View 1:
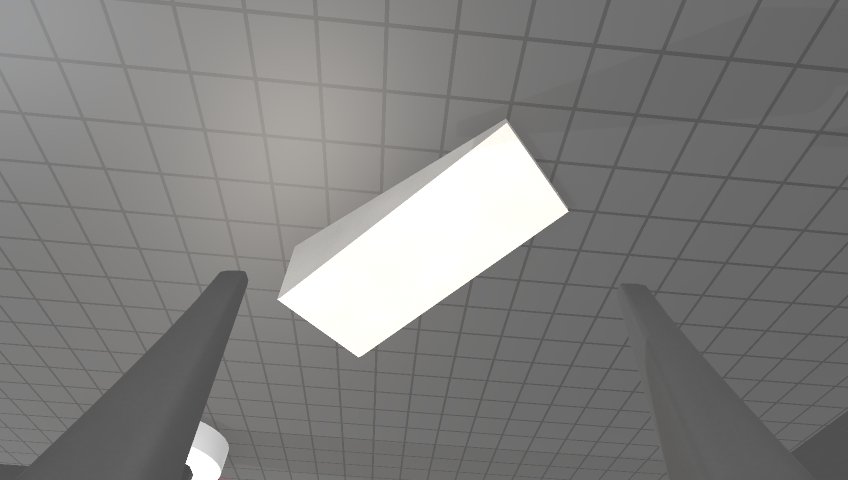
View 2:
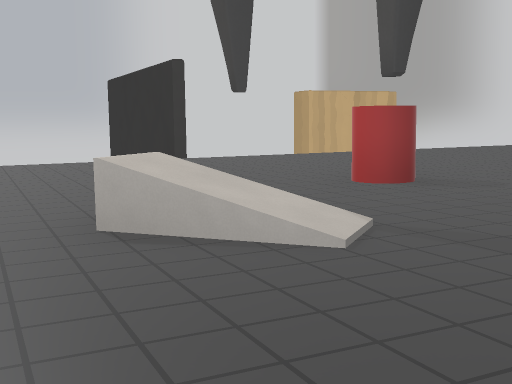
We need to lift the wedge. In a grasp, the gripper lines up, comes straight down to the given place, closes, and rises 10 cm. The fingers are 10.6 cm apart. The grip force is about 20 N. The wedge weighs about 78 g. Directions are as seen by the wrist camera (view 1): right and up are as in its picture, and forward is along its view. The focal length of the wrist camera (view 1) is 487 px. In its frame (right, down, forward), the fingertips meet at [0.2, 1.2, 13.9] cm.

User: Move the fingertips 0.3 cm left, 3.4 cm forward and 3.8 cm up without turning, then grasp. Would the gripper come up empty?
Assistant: Yes.
